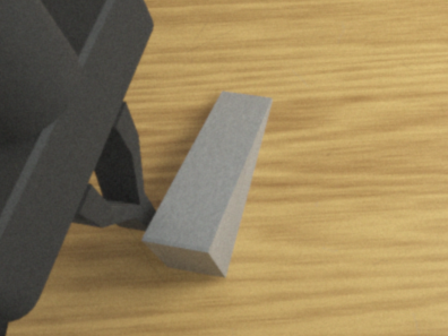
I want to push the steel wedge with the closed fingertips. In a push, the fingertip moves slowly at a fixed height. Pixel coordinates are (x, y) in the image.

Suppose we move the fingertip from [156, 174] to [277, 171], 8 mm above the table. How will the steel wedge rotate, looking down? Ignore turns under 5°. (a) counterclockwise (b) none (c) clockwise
c
